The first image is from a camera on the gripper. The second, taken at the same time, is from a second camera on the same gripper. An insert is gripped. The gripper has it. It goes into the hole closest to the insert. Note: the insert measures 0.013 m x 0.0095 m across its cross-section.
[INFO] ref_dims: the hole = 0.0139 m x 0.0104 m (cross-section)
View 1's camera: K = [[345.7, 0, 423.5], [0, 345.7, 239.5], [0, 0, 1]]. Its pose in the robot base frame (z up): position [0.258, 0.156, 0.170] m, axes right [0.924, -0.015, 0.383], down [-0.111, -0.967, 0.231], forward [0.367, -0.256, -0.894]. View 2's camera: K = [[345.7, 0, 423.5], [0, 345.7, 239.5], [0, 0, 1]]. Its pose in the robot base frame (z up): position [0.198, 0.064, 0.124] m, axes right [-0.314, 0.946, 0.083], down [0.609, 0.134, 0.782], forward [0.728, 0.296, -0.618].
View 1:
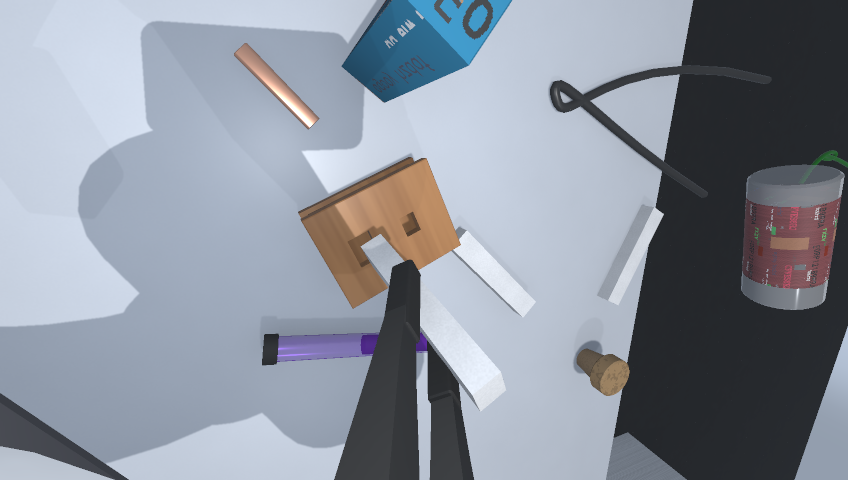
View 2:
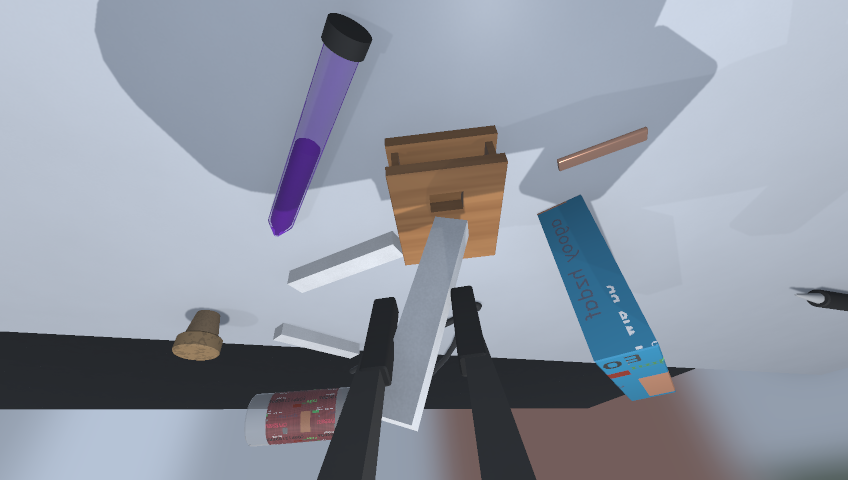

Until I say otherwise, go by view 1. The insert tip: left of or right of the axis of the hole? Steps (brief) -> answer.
Leading end at (376, 250), hole at (365, 249)
Gap along the axis ≈ 10.7 mm
Pushed straight in, it lands at (370, 244)
Its miss has a component of 5.4 px right
Scale that way ≈ 2.23 px/mm
Offset = 5.4 / 2.23 = 2.4 mm
So: Right
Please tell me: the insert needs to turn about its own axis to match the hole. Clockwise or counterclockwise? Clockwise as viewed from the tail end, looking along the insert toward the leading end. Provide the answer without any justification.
Clockwise
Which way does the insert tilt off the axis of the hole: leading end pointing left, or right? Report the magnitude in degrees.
Left, 10 degrees
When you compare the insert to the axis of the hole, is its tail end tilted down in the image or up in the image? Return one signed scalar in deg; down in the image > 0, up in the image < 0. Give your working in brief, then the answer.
Leading end at (376, 250)
50 mm back along its center line: (442, 333)
If it were straight, that would be at (421, 295)
The difference has a component of 47.5 px down in the image
At about 3.02 px/mm, that's 47.5 / 3.02 = 15.7 mm
Its tail end leans asin(15.7 / 50) = 18° that way, so its leading end points up in the image
So: 18
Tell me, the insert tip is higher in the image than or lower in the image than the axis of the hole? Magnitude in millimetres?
Higher, 2.0 mm
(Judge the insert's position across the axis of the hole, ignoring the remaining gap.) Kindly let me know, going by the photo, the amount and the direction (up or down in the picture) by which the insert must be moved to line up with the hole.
Down, 2.0 mm
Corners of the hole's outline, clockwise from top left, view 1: (347, 241), (368, 230), (381, 256), (361, 267)
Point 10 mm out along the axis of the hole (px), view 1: (370, 255)
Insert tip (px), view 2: (452, 226)
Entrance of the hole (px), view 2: (446, 202)
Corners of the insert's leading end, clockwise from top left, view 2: (435, 216), (467, 220), (468, 235), (438, 231)
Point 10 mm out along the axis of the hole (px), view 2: (449, 220)
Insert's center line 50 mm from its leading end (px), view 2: (416, 344)
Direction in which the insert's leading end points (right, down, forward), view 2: [0.28, -0.79, 0.55]
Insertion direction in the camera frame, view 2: [-0.08, -0.78, 0.62]
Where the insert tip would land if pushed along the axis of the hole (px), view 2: (448, 206)
